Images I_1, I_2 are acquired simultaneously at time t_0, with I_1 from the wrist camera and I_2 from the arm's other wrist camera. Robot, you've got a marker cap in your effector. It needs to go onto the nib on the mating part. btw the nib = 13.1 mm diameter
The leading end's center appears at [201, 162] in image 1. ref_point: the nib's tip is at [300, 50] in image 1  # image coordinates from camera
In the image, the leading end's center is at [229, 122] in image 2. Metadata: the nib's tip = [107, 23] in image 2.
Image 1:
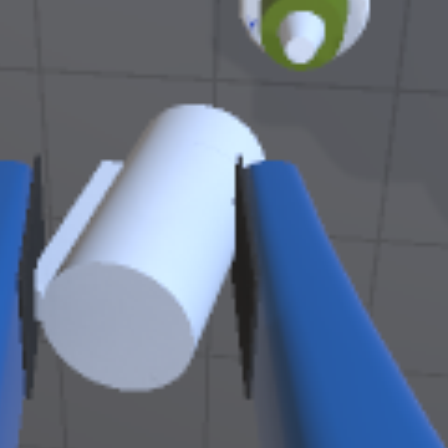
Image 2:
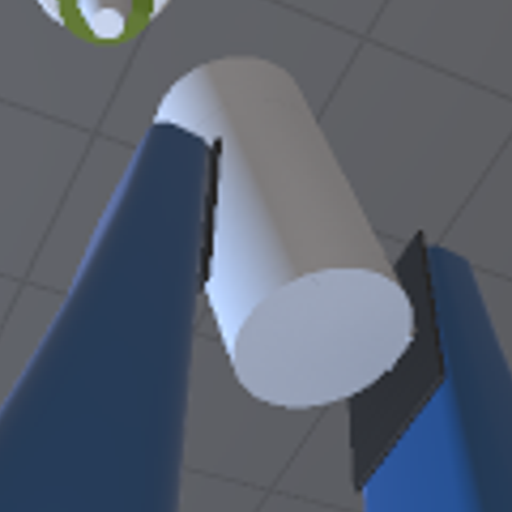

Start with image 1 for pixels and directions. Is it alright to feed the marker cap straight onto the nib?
Not yet. Swing the marker cap's tail end 9 degrees right, pivoting on its leading end. Shift the marker cap 10.5 mm right and 6.0 mm to the near side. Then push it straight on.
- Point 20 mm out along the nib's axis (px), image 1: [294, 119]
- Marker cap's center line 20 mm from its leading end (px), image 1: [156, 250]
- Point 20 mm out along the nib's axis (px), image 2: [113, 109]
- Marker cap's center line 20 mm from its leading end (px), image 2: [279, 239]
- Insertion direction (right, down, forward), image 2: [-0.14, -0.61, 0.78]
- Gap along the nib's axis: 23.3 mm
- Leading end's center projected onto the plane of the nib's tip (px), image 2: [209, 22]
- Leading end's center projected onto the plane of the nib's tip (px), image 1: [219, 78]
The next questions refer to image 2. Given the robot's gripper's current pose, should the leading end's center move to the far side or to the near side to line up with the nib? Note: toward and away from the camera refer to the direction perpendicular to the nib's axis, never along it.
Near side
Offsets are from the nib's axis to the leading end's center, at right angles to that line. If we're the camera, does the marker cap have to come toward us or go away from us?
toward us
